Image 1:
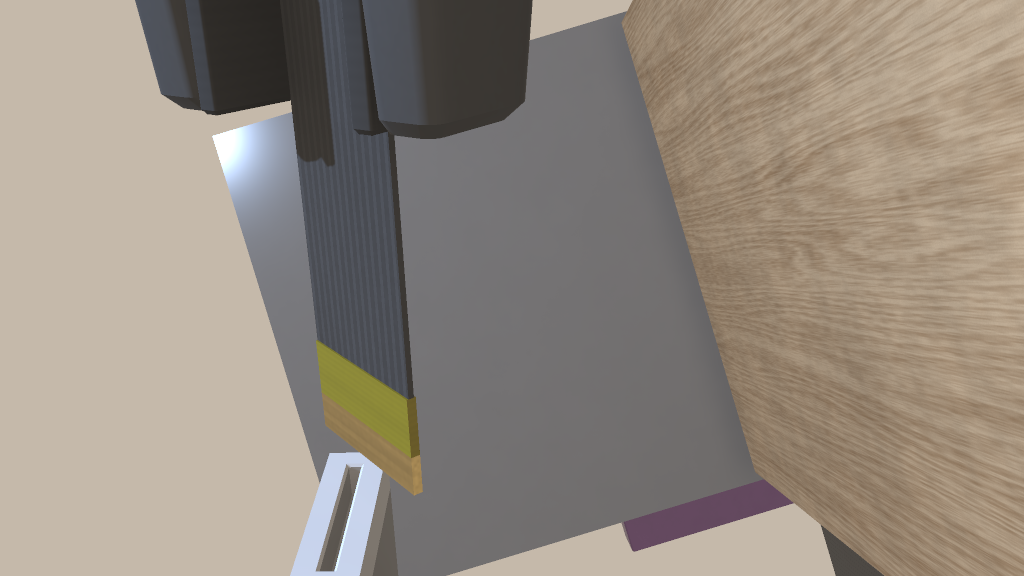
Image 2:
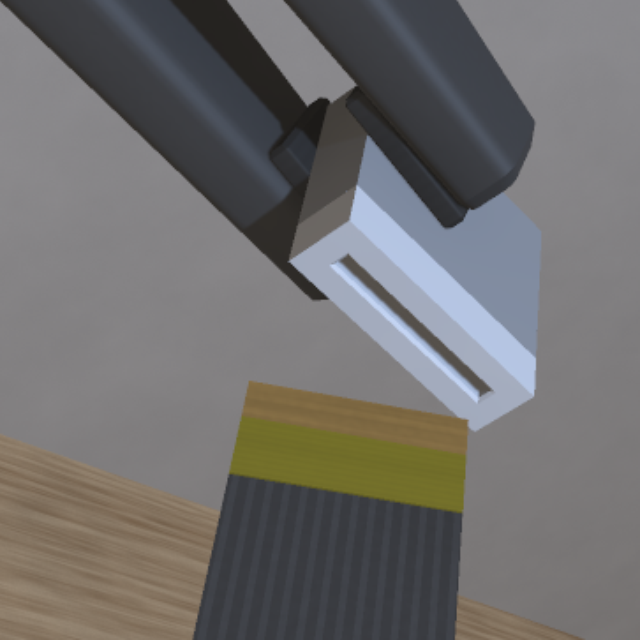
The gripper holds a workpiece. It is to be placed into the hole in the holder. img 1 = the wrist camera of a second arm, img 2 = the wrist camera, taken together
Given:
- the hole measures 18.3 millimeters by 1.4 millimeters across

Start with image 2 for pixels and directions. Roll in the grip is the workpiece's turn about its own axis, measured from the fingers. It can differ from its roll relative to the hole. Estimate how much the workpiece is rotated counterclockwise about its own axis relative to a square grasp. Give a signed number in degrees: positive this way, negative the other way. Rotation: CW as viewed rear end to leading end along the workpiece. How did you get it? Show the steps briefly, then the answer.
Across its leading end, its midline runs from [248, 385] to [467, 423]
Square in the fingers, that would run from [248, 408] to [469, 400]
So it's rolled about 16° clockwise
=> -16
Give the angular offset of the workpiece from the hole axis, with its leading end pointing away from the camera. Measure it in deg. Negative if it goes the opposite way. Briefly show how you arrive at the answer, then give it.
Leading end at [358, 404]
20 mm back along its center line: [331, 601]
If it were straight, that would be at [325, 597]
The difference has a component of 3.5 px away from the camera
At about 9.71 px/mm, that's 3.5 / 9.71 = 0.4 mm
Its rear end leans asin(0.4 / 20) = 1° that way, so its leading end points towards the camera
=> -1
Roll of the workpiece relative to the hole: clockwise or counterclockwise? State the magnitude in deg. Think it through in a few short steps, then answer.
Across its leading end, its midline runs from [248, 385] to [467, 423]
Matched to the hole, that would run from [281, 338] to [431, 466]
So it's rolled about 38° counterclockwise
=> Counterclockwise, 38°
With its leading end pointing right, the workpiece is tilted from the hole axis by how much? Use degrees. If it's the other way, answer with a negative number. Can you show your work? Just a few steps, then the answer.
Leading end at [358, 404]
20 mm back along its center line: [331, 601]
If it were straight, that would be at [325, 597]
The difference has a component of 6.8 px right
At about 14.24 px/mm, that's 6.8 / 14.24 = 0.5 mm
Its rear end leans asin(0.5 / 20) = 1° that way, so its leading end points left
=> -1
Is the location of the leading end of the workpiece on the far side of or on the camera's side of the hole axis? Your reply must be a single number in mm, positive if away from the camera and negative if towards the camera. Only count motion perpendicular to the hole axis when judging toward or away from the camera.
2.0
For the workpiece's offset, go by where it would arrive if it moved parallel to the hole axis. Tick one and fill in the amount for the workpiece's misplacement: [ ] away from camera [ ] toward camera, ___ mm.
Away from camera, 2.0 mm
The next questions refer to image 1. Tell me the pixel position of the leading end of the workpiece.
[370, 456]
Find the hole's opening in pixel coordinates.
[341, 512]
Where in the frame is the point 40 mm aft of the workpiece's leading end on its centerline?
[332, 51]
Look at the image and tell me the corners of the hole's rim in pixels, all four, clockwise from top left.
[348, 465], [361, 464], [333, 569], [319, 569]
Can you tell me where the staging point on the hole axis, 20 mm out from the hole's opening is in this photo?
[322, 341]
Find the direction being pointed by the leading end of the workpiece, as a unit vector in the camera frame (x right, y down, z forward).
[0.03, 0.94, 0.35]
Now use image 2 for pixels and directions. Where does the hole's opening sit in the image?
[414, 330]
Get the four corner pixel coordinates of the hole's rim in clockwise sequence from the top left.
[334, 265], [347, 257], [491, 392], [478, 400]
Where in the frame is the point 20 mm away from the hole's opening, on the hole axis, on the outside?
[390, 504]
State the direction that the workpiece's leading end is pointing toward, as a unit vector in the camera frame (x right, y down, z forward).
[0.00, -0.56, 0.83]
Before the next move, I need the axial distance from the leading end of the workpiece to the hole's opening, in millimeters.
7.7 mm
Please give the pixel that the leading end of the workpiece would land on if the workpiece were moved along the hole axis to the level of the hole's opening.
[369, 342]
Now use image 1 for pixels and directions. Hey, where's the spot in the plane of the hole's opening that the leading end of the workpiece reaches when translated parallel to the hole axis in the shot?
[377, 519]
